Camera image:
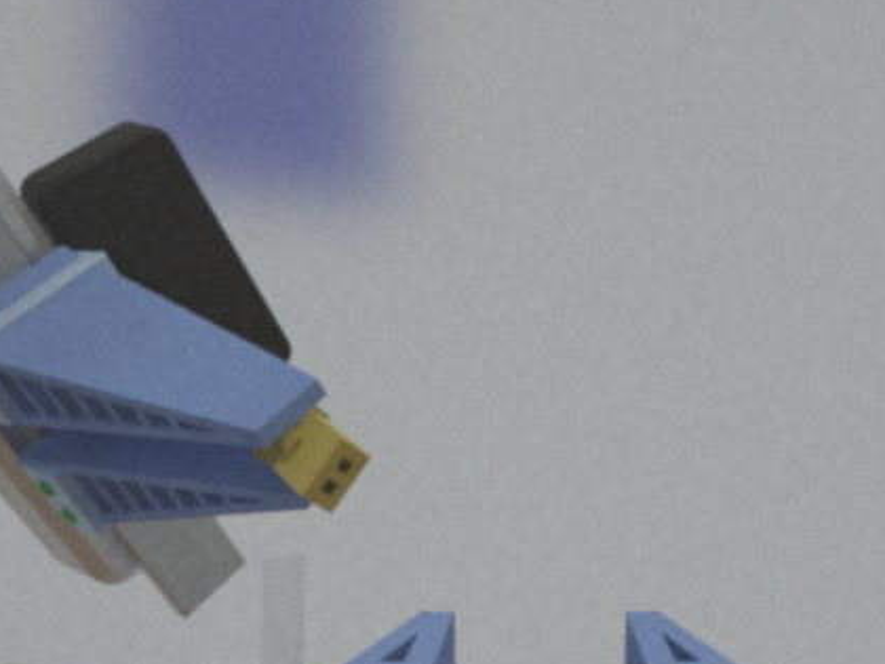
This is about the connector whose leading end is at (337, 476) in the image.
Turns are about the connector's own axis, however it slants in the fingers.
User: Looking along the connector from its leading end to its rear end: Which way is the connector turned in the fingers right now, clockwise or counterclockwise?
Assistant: Counterclockwise

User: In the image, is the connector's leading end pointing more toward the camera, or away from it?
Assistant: Toward
